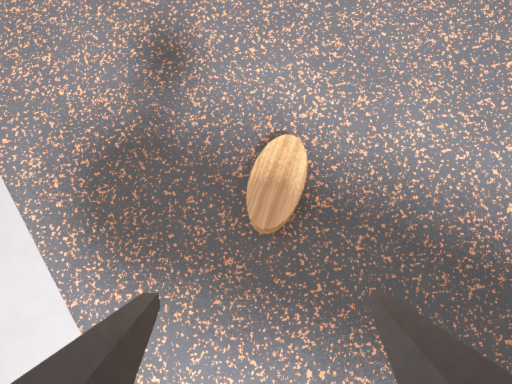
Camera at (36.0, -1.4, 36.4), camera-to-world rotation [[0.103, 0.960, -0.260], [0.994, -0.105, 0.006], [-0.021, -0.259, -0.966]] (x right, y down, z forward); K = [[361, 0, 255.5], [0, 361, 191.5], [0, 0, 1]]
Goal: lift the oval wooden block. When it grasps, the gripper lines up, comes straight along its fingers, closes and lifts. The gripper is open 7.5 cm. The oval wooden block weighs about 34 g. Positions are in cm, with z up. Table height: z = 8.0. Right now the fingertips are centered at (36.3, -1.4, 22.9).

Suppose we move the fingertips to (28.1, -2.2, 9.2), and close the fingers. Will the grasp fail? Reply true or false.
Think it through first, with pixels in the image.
Open fingertips: (195, 187) and (290, 186)
Their height above the table: 1.2 cm
Way in: a finger hits the oval wooden block at (297, 193).
Answer: true
